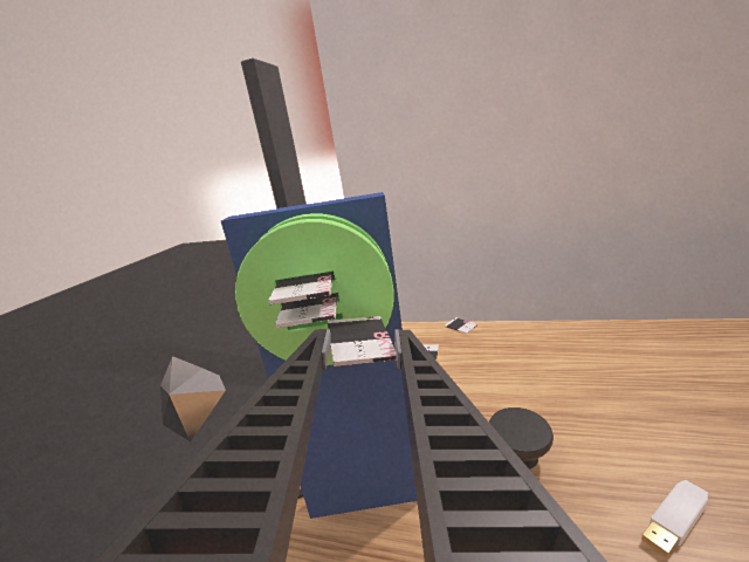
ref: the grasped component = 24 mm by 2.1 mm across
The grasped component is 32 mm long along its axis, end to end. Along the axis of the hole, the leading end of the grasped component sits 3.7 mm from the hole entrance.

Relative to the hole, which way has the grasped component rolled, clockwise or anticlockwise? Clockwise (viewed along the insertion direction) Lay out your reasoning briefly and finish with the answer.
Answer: Across its leading end, its midline runs from [327, 322] to [380, 317]
Matched to the hole, that would run from [327, 325] to [379, 314]
So it's rolled about 8° clockwise
=> clockwise
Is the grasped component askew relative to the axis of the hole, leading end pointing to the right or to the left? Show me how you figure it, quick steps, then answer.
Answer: Leading end at [354, 320]
30 mm back along its center line: [364, 357]
If it were straight, that would be at [355, 356]
The difference has a component of 9.9 px to the right
At about 2.66 px/mm, that's 9.9 / 2.66 = 3.7 mm
Its rear end leans asin(3.7 / 30) = 7° that way, so its leading end points to the left
=> left
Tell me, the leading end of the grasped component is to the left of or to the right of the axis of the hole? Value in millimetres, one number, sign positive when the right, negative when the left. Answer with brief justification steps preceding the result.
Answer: Leading end at [354, 320], hole at [314, 322]
Gap along the axis ≈ 3.7 mm
Pushed straight in, it lands at [353, 316]
Its miss has a component of 38.5 px to the right
Scale that way ≈ 2.18 px/mm
Offset = 38.5 / 2.18 = 17.7 mm
=> 17.7
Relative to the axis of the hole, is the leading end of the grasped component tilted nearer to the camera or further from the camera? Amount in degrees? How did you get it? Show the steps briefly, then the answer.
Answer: If it were straight, the grasped component would be seen about 27° from end-on
It's seen about 29° from end-on
Its rear end leans 29 - 27 = 2° further from the camera, so its leading end points nearer to the camera
=> 2° nearer
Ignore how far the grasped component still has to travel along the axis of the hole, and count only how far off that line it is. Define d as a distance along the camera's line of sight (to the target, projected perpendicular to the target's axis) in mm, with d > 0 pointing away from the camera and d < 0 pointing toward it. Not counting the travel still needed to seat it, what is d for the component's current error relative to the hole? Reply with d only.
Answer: -4.6
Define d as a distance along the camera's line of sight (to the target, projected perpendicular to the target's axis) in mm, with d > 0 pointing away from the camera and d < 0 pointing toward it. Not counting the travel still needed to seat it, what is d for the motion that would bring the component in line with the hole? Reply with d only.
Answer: 4.6
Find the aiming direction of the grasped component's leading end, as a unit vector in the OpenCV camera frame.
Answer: [-0.19, -0.37, 0.91]
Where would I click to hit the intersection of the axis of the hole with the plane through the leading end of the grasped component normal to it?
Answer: [314, 326]
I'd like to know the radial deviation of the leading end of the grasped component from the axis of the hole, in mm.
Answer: 18.3
